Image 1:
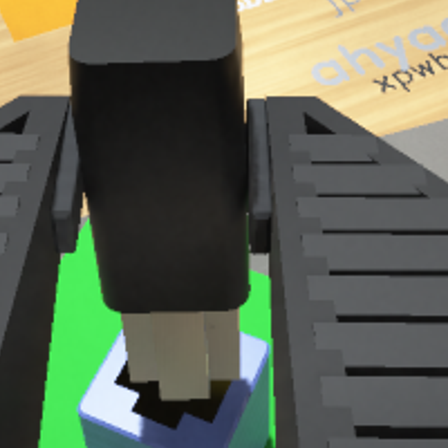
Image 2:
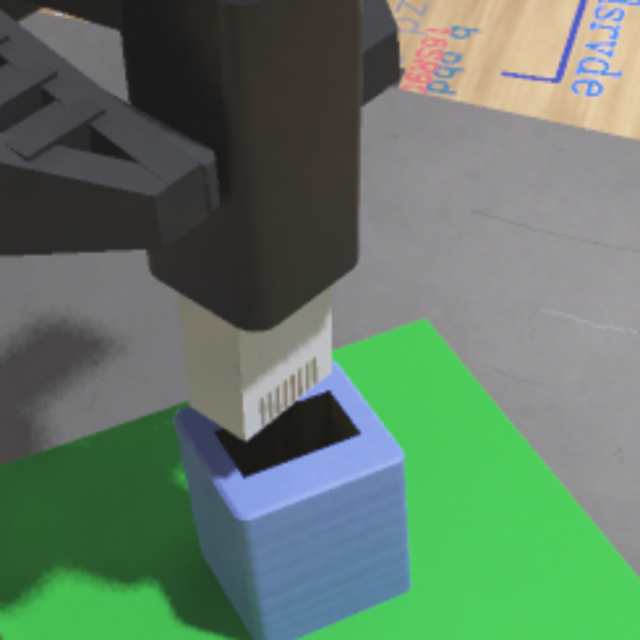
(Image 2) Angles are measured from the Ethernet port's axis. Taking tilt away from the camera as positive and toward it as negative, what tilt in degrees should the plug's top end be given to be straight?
+3°

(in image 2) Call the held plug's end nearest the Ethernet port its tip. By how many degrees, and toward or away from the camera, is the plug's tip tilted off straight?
3 degrees, away from the camera.

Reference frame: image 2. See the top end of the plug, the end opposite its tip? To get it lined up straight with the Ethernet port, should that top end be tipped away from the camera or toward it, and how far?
Away from the camera, 3 degrees.

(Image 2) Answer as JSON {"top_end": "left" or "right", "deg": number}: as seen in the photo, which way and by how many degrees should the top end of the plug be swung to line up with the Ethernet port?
{"top_end": "left", "deg": 4}

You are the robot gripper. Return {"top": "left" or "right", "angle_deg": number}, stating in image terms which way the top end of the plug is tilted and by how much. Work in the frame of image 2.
{"top": "right", "angle_deg": 4}

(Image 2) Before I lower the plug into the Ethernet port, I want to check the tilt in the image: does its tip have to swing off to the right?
Yes

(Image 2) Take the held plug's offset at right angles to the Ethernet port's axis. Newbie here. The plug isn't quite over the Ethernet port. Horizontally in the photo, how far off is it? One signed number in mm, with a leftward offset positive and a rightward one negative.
+2 mm

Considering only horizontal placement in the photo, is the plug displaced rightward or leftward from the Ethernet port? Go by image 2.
It's displaced leftward.

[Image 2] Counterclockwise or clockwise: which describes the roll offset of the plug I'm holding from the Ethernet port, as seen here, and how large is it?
Counterclockwise, 24°.

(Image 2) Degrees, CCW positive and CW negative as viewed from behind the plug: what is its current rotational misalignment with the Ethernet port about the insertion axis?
24°

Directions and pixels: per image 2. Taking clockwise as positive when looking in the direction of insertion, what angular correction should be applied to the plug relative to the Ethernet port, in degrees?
24°
